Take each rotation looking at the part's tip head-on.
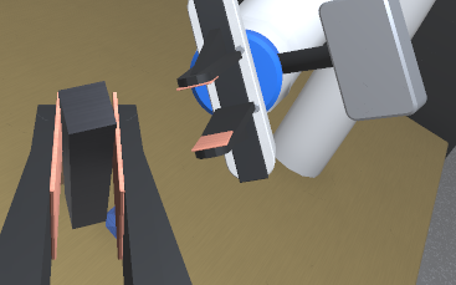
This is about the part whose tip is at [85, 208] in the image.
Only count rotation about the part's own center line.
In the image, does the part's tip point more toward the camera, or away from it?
Away
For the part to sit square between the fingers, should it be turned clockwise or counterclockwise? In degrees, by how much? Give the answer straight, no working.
14° counterclockwise
